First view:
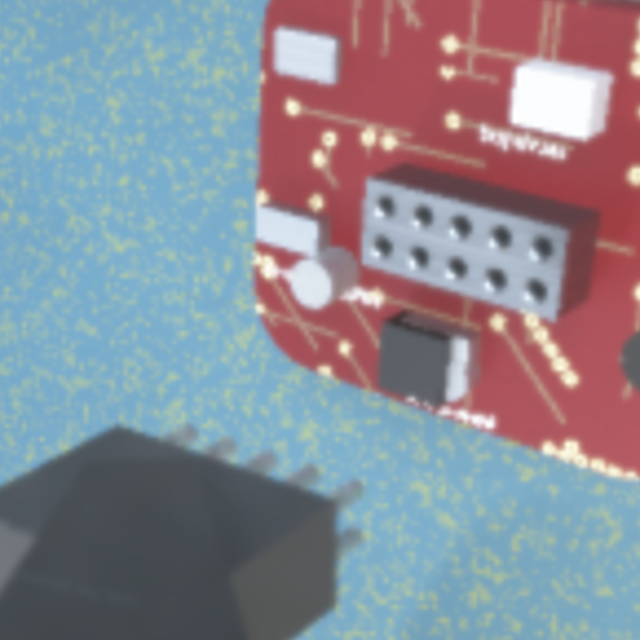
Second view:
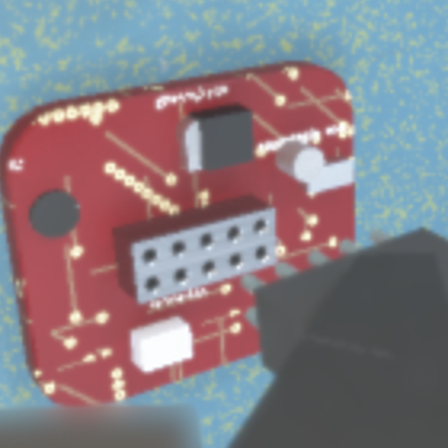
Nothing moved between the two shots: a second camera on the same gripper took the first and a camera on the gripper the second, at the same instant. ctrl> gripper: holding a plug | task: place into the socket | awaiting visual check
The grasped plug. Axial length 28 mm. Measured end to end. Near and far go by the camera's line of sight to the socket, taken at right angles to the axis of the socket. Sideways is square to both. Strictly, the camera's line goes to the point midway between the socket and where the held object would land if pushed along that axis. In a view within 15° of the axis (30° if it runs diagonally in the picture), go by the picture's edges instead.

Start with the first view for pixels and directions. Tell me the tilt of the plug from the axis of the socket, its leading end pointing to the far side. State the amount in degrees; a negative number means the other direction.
0.0

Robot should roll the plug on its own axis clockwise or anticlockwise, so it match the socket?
clockwise

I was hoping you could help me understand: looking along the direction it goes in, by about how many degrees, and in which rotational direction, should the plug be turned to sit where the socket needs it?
3.3° clockwise

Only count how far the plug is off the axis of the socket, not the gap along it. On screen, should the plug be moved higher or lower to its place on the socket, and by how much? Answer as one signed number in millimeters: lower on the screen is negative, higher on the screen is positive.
+11 mm

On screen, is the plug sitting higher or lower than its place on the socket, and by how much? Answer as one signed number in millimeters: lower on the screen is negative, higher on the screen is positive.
-11 mm

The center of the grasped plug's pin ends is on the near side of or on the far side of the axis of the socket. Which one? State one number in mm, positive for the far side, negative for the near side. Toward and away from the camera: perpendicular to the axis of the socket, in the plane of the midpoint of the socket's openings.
6

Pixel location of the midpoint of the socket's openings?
[458, 247]

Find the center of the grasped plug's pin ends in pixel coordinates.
[270, 482]

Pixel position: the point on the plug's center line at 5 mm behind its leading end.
[239, 502]

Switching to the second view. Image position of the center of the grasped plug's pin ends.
[315, 273]

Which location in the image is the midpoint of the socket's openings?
[208, 254]

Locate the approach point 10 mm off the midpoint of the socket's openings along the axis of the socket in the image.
[237, 275]

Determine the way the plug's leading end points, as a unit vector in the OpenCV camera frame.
[-0.62, -0.32, 0.71]

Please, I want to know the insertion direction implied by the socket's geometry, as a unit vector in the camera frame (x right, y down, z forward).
[-0.62, -0.32, 0.71]

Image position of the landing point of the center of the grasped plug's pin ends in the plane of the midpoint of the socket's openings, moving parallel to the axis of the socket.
[186, 188]

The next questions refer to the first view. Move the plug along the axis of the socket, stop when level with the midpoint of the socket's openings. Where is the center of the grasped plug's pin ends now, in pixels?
[470, 356]
